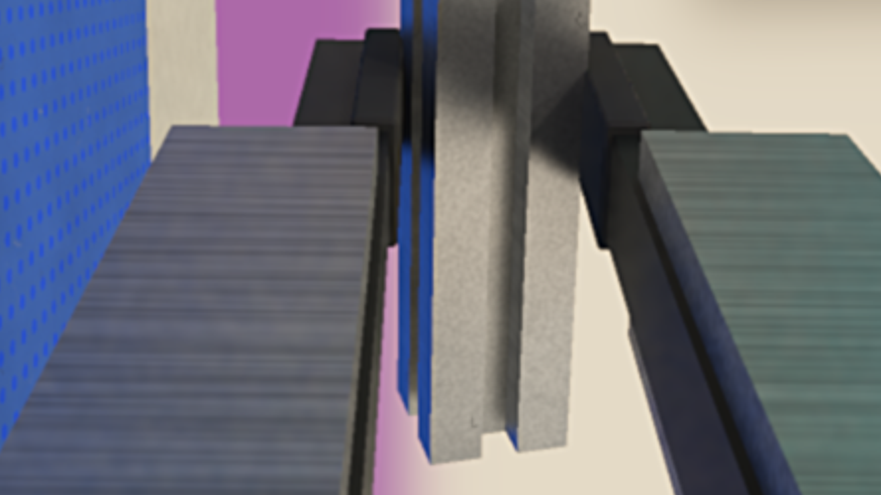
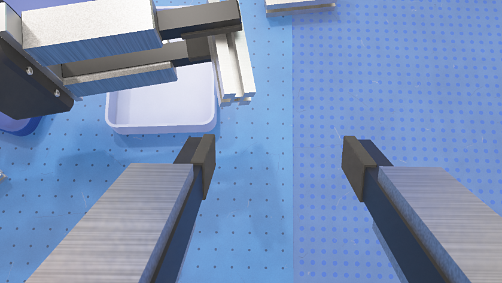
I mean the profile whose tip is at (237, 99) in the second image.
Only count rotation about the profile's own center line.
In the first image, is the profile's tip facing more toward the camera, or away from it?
Away

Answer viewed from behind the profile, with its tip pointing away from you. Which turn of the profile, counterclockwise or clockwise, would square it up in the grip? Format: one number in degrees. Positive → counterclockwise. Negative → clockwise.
-14
